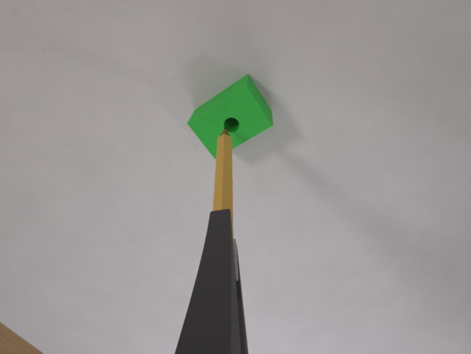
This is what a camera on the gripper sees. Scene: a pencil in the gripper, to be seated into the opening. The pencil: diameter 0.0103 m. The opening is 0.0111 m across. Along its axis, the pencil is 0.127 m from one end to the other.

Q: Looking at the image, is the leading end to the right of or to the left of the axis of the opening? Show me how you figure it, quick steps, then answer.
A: Leading end at (225, 128), opening at (231, 125)
Gap along the axis ≈ 4.7 mm
Pushed straight in, it lands at (225, 125)
Its miss has a component of 5.4 px to the left
Scale that way ≈ 1.43 px/mm
Offset = 5.4 / 1.43 = 3.8 mm
So: Left
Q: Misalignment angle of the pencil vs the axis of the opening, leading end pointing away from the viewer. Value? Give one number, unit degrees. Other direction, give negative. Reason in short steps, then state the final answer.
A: Leading end at (225, 128)
50 mm back along its center line: (224, 169)
If it were straight, that would be at (216, 163)
The difference has a component of 4.7 px away from the viewer
At about 1.57 px/mm, that's 4.7 / 1.57 = 3.0 mm
Its rear end leans asin(3.0 / 50) = 3° that way, so its leading end points toward the viewer
So: -3
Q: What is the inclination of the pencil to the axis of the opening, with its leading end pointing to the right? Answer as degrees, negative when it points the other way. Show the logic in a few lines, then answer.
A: Leading end at (225, 128)
50 mm back along its center line: (224, 169)
If it were straight, that would be at (216, 163)
The difference has a component of 9.4 px to the right
At about 1.82 px/mm, that's 9.4 / 1.82 = 5.2 mm
Its rear end leans asin(5.2 / 50) = 6° that way, so its leading end points to the left
So: -6
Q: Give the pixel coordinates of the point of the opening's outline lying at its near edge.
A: (233, 117)
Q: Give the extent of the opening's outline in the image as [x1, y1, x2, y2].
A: [223, 117, 239, 132]
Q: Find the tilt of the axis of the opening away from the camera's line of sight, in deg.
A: 22 deg
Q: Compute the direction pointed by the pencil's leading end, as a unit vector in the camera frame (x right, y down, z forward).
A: [-0.02, -0.59, 0.81]
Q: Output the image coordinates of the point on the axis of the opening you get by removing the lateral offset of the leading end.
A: (230, 127)
